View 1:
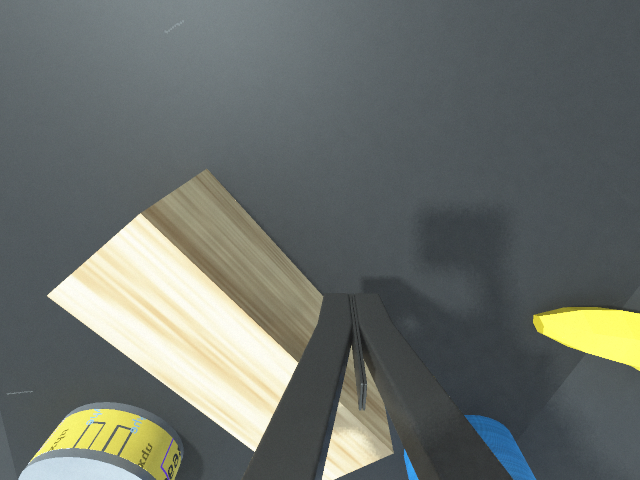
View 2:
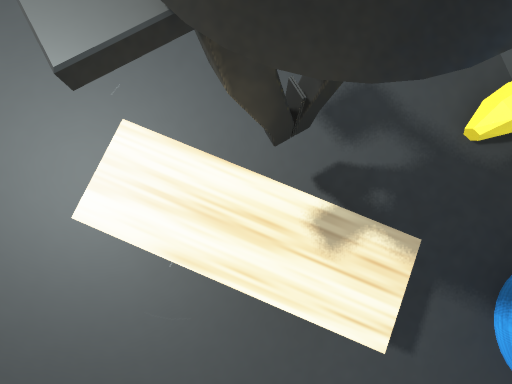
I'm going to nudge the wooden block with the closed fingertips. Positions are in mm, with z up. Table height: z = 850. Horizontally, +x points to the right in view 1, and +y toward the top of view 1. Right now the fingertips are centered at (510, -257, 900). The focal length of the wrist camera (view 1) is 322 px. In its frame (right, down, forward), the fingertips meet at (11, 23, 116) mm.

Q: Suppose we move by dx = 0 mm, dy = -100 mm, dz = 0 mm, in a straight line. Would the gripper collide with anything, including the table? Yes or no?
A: Yes

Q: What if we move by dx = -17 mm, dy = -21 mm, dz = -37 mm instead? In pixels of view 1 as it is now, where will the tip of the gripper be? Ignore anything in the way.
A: (309, 292)

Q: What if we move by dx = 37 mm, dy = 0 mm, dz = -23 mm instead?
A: (433, 272)

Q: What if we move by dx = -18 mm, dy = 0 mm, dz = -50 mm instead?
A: (307, 244)

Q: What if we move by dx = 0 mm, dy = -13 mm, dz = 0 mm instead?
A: (349, 332)

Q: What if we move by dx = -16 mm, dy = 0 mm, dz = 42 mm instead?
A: (300, 407)

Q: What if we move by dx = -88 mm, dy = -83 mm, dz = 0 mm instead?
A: (157, 448)

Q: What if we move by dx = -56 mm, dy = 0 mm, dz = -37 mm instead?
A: (224, 255)
